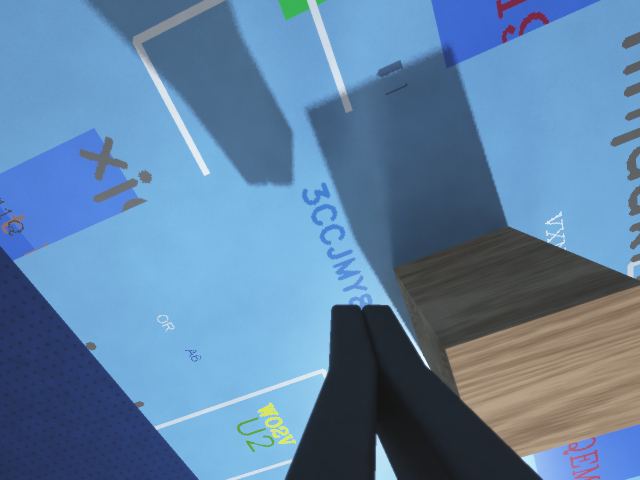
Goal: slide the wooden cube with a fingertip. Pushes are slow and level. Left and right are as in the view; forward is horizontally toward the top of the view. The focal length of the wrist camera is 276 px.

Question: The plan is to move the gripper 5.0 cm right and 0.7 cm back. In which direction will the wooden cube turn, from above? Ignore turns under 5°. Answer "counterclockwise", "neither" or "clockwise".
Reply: clockwise
